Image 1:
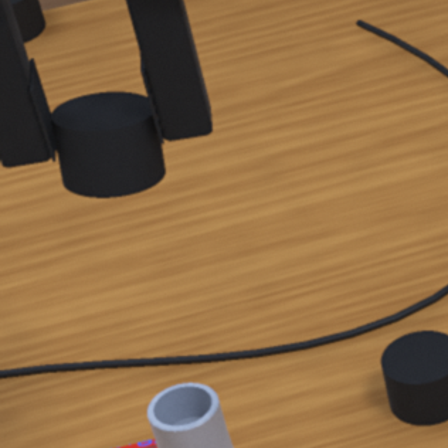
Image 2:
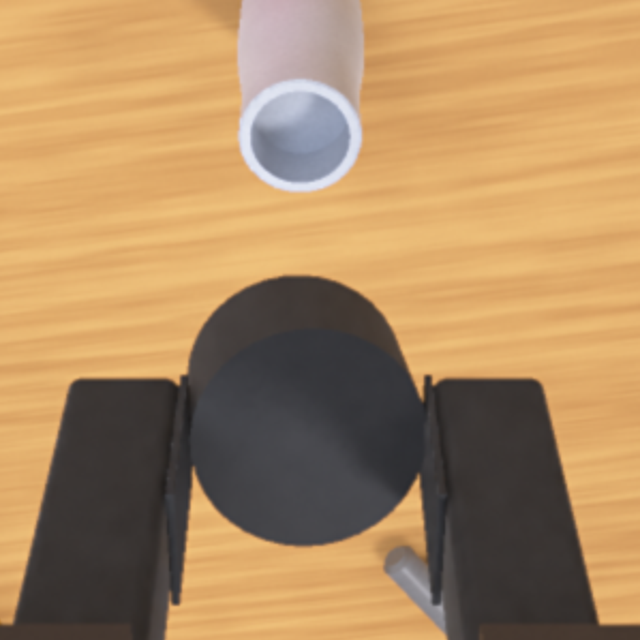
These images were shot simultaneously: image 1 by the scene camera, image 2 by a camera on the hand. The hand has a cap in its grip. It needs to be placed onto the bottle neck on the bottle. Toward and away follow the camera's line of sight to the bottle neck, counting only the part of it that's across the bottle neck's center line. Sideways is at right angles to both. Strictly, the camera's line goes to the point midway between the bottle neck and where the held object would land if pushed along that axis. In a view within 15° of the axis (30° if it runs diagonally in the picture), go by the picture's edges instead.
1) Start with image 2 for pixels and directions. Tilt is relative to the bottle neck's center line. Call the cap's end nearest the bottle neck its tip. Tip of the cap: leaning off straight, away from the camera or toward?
Away

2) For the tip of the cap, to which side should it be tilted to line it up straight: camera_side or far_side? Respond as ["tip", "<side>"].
["tip", "camera_side"]

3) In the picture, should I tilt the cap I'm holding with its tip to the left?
No

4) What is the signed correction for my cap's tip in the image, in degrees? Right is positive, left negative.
5°

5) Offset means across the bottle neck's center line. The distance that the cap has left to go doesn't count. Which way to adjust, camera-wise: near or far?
Far.

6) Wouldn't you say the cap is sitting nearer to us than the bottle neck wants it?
Yes

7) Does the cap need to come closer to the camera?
No.
